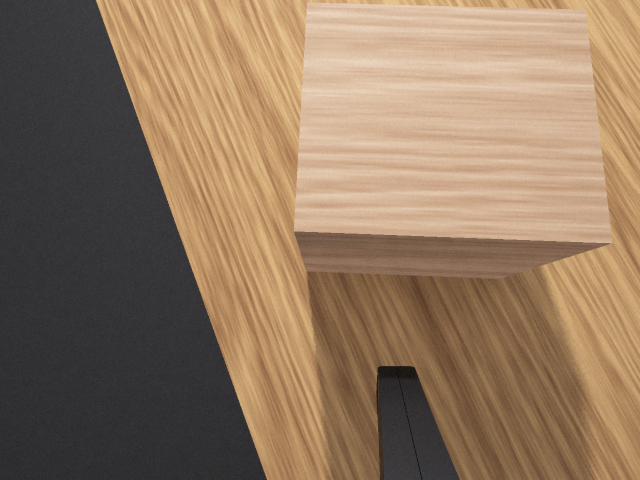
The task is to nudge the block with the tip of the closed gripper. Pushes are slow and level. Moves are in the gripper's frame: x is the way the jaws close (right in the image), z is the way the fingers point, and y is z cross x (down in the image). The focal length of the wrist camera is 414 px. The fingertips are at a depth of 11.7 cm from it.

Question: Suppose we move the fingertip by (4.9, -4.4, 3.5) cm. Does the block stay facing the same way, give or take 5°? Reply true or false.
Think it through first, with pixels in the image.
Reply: The push goes from (394, 376) to (545, 187).
In the image, it goes mostly up.
The center of mass is at (419, 164). Projected to the push's height, it's at (422, 159).
The push's line passes right of the center of mass.
Pushing up, right of the center of mass, turns it counterclockwise.
Answer: false

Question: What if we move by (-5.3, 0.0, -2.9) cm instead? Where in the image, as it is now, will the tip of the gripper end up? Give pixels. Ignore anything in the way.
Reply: (175, 471)
